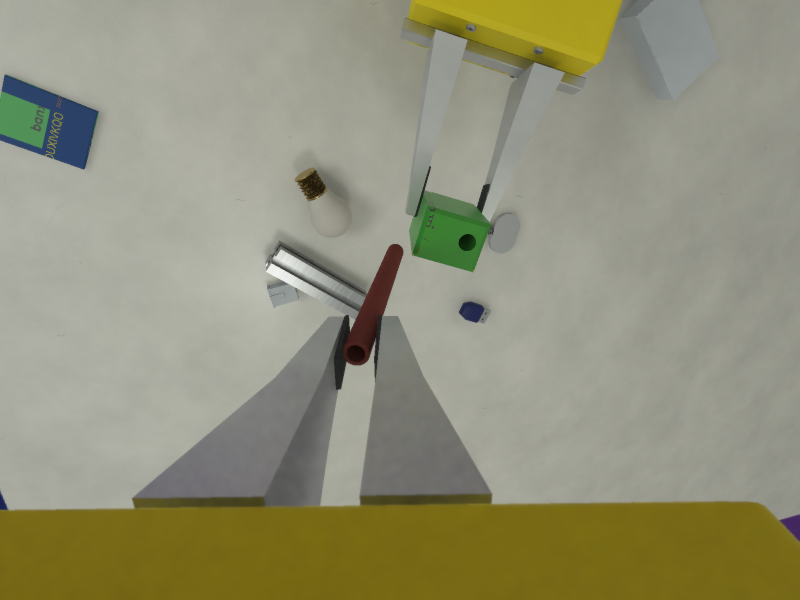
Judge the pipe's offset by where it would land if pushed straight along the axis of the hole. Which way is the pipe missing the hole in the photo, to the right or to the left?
It's missing it to the left.

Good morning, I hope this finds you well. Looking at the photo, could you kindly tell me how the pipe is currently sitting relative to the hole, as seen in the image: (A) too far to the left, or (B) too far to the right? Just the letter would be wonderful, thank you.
A

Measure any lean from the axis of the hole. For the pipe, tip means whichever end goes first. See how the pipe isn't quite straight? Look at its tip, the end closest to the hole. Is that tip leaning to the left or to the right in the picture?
Right

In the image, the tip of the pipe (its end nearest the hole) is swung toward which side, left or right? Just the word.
right
